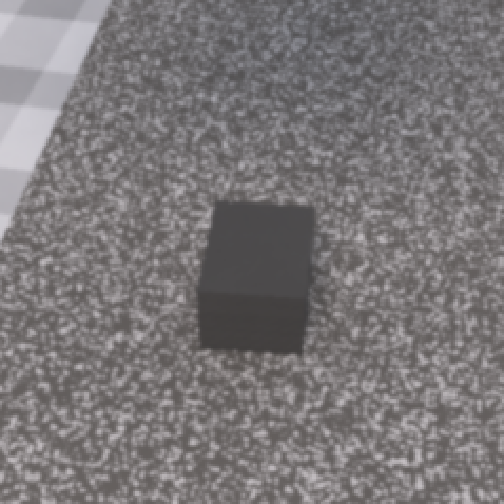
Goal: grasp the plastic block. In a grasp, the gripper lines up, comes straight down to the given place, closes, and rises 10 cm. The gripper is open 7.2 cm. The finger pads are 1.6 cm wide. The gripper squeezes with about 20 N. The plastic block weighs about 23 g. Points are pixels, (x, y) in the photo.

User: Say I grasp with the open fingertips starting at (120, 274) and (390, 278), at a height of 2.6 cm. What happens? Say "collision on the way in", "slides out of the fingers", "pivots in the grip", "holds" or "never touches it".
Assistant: never touches it
